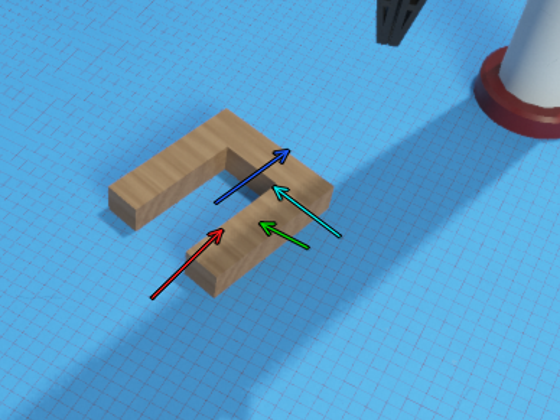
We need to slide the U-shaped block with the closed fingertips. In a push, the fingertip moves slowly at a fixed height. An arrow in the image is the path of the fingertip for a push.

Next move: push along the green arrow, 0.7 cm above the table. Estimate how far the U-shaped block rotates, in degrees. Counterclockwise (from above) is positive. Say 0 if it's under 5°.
0
